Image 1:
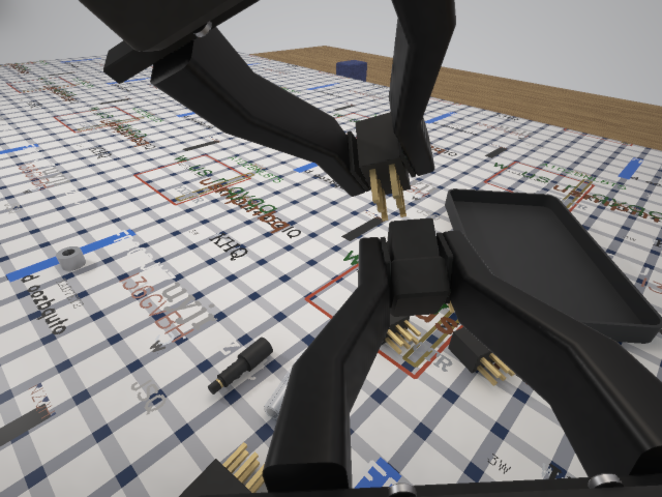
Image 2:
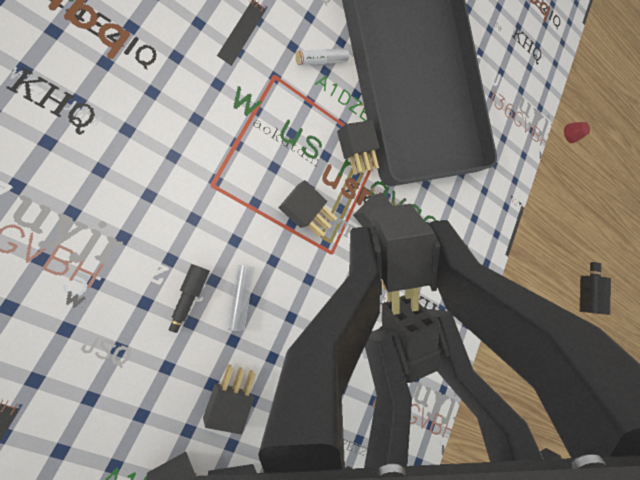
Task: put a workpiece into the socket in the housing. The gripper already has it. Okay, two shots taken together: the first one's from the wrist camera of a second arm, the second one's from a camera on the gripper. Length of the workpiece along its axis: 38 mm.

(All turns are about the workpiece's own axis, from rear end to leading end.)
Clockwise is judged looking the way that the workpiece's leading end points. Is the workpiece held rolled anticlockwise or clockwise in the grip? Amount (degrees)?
anticlockwise, 7.7°
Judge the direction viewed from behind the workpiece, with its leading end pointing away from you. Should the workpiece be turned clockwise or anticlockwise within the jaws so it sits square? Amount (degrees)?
clockwise, 7.7°
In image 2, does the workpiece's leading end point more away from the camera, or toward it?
away
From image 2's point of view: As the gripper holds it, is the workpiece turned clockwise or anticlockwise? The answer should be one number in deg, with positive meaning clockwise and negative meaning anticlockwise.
-7.7
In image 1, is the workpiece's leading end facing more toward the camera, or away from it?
toward
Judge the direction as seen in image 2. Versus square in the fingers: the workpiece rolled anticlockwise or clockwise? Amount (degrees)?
anticlockwise, 7.7°
